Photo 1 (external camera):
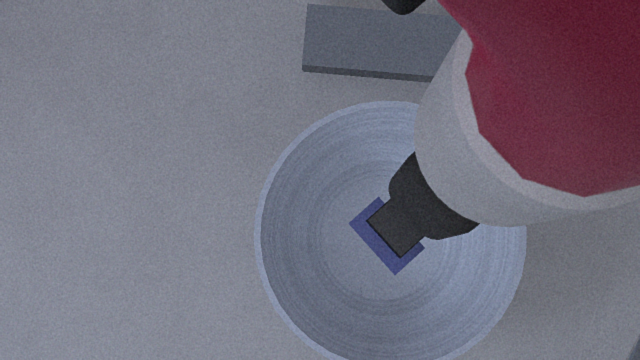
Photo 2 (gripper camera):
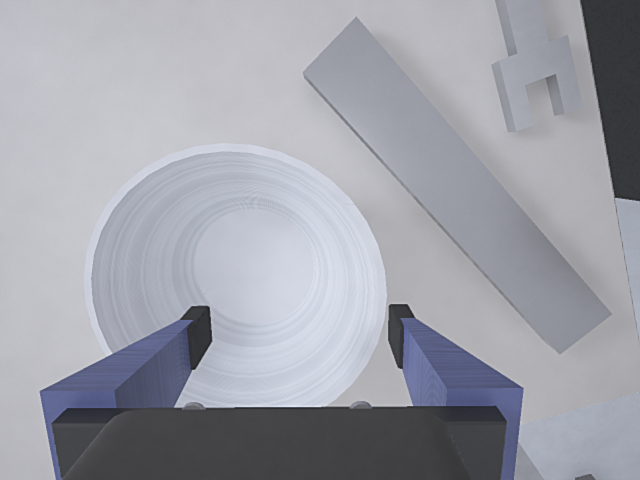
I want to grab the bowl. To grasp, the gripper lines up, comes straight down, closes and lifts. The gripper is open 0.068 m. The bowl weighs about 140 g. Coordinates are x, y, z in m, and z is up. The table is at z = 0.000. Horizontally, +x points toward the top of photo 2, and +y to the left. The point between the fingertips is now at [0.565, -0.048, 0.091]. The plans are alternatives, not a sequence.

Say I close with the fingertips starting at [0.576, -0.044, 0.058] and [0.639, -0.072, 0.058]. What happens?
The fingers miss it, and close on air.

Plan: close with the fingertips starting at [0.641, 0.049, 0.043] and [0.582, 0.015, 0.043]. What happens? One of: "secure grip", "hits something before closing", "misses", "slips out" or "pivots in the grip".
pivots in the grip
